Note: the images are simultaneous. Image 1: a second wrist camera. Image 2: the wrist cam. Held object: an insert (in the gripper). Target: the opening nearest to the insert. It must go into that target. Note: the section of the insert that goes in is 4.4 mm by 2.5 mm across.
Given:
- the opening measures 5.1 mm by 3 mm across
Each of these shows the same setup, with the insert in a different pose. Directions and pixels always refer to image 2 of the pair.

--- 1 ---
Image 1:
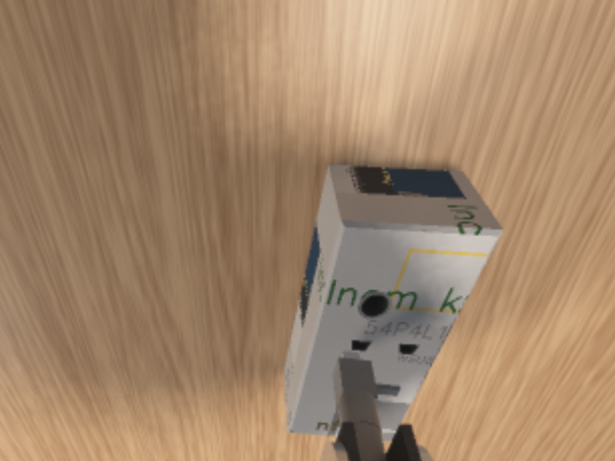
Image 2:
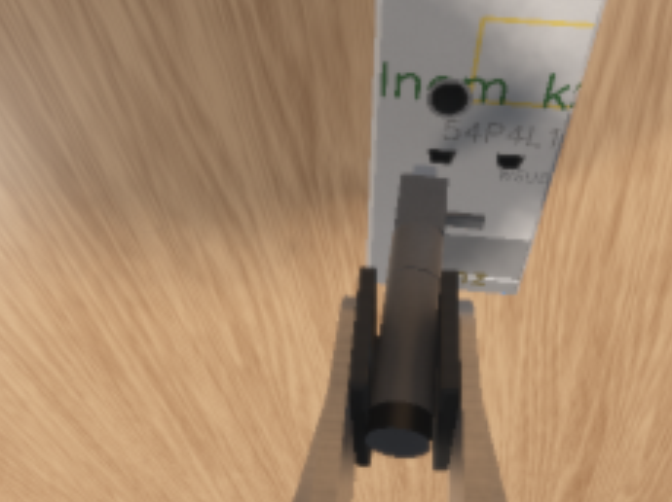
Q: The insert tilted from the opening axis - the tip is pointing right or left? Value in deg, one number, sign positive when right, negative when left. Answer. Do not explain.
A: 2
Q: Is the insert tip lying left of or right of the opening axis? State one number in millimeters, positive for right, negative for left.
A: -3.1
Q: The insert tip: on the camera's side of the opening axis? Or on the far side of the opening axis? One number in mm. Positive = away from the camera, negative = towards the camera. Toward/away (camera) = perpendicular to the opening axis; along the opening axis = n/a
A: 0.9
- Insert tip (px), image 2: (424, 169)
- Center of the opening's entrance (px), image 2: (441, 156)

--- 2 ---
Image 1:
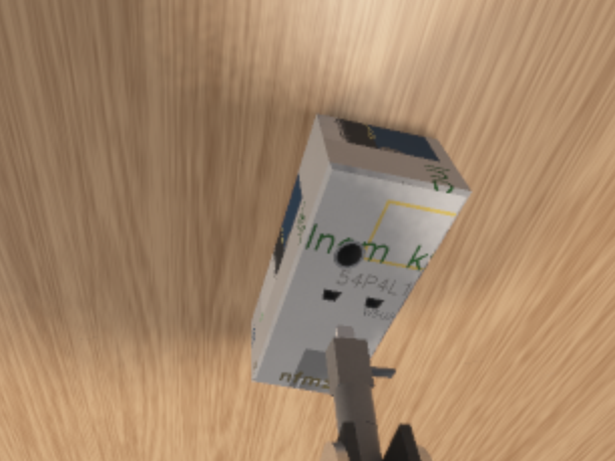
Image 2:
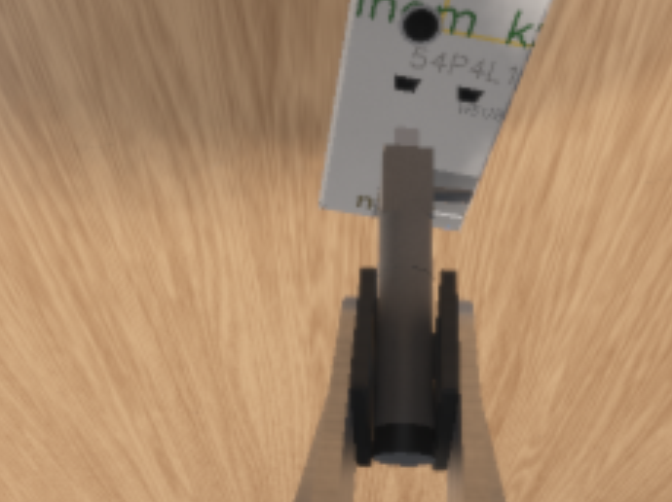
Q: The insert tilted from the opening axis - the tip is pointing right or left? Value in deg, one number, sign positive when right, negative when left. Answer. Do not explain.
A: -2
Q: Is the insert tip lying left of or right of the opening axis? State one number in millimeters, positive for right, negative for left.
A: 0.4
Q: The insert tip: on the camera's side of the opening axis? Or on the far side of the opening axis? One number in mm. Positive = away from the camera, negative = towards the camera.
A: -3.3
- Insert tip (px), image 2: (406, 131)
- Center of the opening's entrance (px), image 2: (406, 84)

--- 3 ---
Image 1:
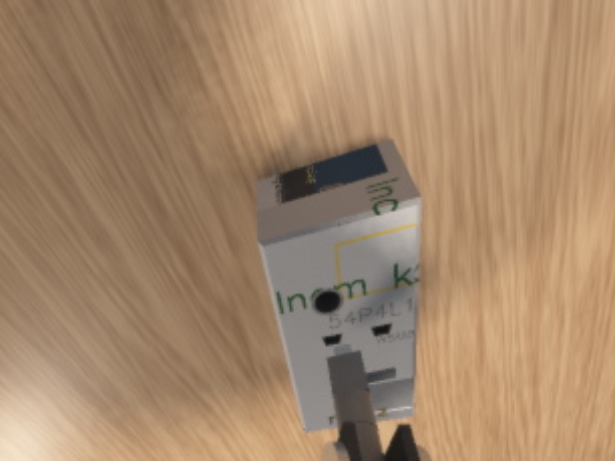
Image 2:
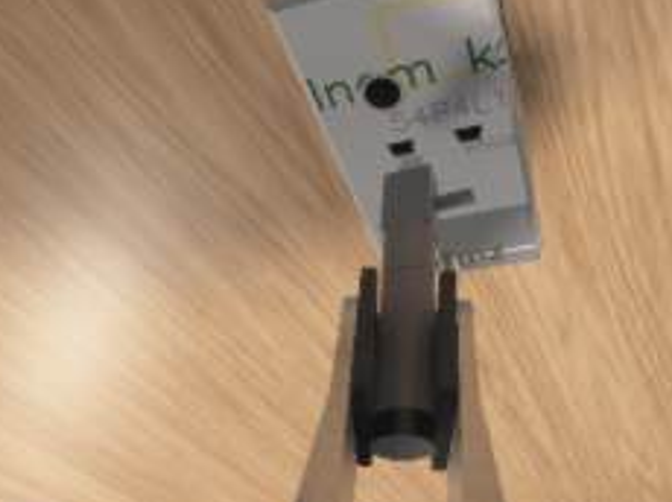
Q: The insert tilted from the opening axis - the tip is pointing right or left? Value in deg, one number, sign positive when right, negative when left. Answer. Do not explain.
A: 0
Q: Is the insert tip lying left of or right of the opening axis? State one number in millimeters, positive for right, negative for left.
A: 2.0
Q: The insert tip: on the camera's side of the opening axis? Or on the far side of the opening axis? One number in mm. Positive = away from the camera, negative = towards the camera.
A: -0.5
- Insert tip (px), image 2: (412, 160)
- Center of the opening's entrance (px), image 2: (402, 148)

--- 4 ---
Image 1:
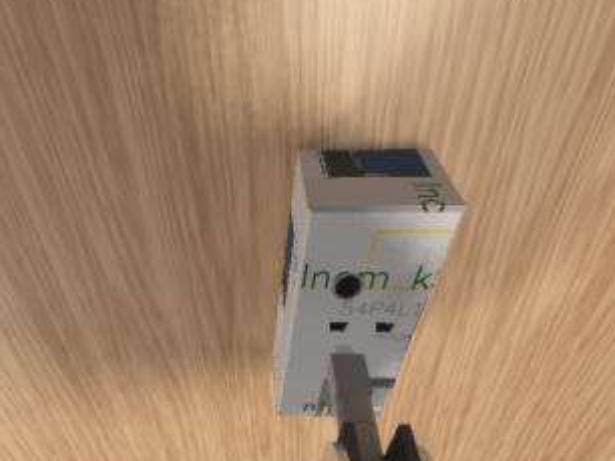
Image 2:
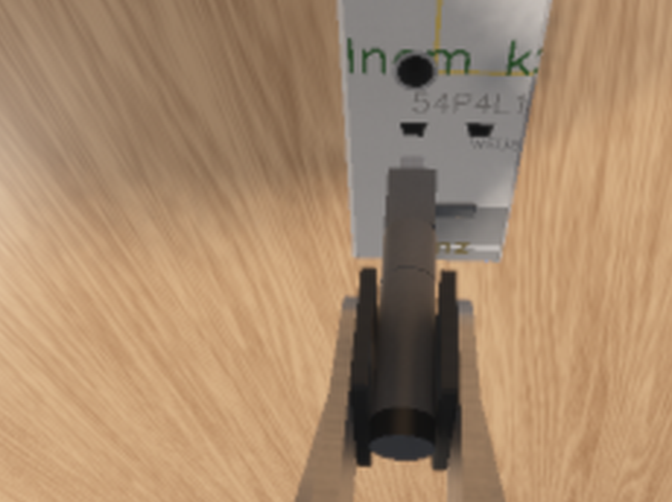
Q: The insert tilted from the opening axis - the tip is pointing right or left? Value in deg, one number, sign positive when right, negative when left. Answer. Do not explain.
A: 0
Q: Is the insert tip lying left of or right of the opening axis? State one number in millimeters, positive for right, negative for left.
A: 0.0
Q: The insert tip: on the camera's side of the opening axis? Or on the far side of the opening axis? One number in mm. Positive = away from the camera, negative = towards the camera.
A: 0.0
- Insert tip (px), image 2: (412, 160)
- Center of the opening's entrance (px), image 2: (413, 129)

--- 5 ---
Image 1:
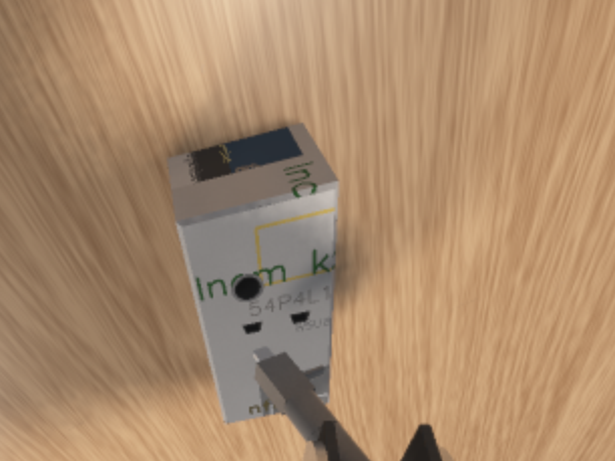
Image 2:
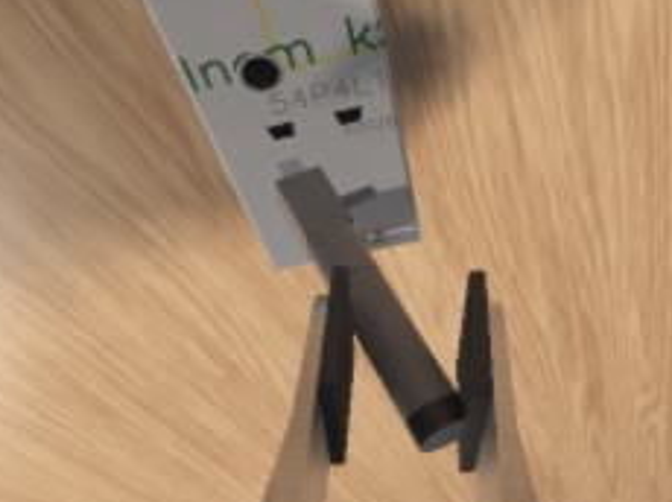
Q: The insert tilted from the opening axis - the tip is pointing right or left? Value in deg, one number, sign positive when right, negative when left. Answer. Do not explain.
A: -20
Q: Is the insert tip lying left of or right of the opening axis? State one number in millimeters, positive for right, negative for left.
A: 0.6
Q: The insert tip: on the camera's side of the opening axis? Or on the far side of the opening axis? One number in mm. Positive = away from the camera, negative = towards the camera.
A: 1.9
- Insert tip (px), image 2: (286, 164)
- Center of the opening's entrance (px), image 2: (282, 131)

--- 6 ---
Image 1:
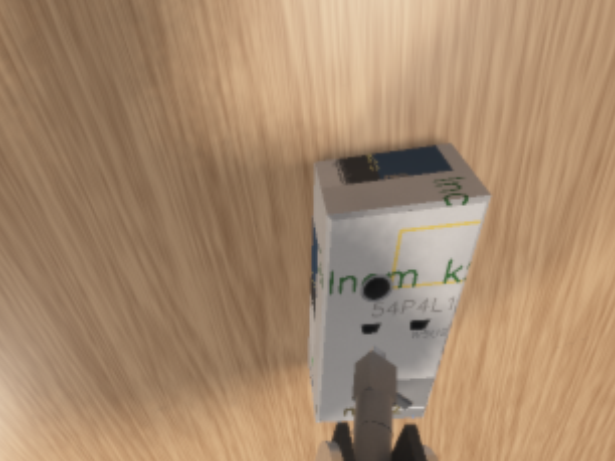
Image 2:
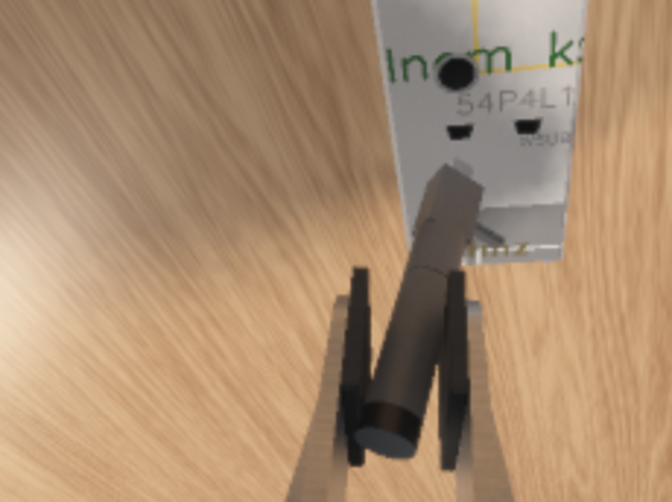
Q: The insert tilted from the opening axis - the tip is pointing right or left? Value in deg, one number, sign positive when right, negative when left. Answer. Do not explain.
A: 11
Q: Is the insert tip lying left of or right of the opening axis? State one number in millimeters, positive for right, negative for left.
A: 0.0
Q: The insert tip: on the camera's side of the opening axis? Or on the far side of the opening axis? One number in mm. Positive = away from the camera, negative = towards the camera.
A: 0.1
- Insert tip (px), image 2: (461, 164)
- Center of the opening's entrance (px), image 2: (460, 132)
